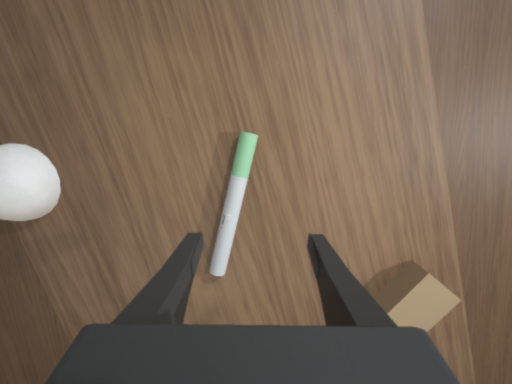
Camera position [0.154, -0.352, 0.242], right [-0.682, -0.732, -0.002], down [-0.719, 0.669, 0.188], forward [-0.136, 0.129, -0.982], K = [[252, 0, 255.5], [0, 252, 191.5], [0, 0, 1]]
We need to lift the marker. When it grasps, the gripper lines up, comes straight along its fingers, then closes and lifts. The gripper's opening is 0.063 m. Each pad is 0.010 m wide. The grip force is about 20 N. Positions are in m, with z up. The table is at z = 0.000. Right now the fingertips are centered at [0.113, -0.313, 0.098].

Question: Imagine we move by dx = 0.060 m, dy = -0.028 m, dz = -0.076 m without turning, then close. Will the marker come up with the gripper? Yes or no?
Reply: No

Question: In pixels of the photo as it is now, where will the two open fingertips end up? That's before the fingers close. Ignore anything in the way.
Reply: [195, 135] and [269, 136]

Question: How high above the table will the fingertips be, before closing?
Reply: 0.022 m

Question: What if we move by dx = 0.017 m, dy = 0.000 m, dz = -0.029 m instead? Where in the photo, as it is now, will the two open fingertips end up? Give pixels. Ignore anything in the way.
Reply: [195, 207] and [284, 208]

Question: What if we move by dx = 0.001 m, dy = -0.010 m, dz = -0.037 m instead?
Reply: [221, 211] and [306, 211]

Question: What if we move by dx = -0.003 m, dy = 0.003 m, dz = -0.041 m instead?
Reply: [214, 224] and [296, 224]

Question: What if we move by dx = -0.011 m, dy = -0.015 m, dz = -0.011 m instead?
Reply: [234, 228] and [332, 229]

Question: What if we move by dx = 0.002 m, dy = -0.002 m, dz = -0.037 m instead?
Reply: [214, 217] and [298, 218]

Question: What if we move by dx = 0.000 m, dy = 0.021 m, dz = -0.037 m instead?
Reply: [194, 238] and [277, 238]

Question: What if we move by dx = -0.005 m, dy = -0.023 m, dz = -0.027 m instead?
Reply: [238, 208] and [328, 209]
